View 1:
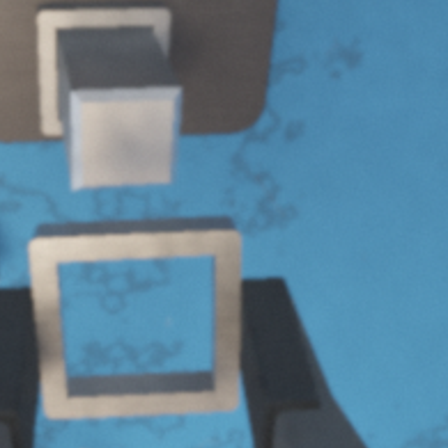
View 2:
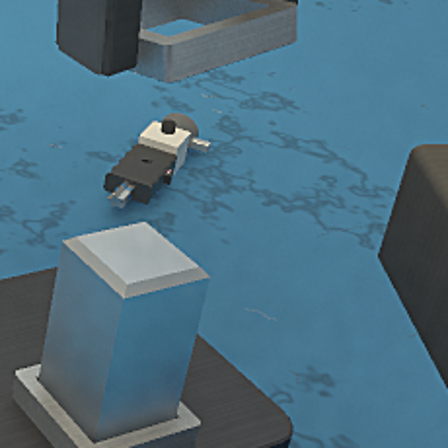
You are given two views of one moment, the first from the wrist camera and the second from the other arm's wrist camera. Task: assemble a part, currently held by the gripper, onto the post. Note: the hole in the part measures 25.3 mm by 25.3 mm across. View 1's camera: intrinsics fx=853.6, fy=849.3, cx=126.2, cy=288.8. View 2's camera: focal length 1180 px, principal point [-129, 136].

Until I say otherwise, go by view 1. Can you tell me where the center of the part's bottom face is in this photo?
[137, 309]

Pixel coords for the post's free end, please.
[127, 144]

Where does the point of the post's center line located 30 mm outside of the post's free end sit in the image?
[148, 211]

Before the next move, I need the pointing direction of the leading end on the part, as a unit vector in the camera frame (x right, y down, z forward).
[-0.02, -0.41, 0.91]

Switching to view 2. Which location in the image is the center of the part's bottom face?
[176, 44]

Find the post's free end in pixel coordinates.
[136, 251]

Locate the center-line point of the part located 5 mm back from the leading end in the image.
[175, 21]

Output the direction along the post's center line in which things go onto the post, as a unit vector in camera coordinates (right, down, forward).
[-0.07, 0.88, 0.47]

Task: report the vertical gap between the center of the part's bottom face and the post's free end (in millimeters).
54.4

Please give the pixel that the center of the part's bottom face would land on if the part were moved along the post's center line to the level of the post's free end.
[130, 268]

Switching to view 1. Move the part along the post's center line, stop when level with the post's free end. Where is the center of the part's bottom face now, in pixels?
[101, 167]

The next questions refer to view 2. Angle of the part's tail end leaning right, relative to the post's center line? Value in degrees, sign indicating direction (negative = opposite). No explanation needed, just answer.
-13

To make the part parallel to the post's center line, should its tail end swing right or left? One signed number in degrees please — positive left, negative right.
-13

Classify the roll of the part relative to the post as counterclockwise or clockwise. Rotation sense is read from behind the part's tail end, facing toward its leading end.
counterclockwise

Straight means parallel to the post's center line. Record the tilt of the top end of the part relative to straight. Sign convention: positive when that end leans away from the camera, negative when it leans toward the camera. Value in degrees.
3°

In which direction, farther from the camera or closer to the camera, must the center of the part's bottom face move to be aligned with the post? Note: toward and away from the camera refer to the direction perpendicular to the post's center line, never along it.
farther

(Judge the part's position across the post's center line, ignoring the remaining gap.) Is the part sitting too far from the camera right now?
No

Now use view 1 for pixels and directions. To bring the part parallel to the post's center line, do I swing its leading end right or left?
left

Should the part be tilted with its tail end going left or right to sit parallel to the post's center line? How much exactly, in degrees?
4° right

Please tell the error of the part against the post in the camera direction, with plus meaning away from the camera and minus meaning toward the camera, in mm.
+3.6 mm

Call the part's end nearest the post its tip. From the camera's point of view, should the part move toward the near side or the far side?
Toward the near side.
